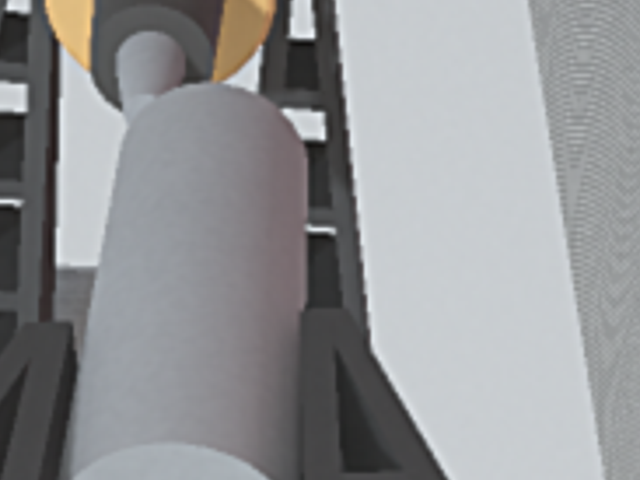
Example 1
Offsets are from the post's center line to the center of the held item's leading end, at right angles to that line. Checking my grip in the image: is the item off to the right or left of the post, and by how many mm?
Right, 4.9 mm
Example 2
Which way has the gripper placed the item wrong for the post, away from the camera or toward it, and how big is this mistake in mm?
Away from the camera, 2.4 mm.
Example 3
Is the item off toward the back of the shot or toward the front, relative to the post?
Toward the back
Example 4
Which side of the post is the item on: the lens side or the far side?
the far side
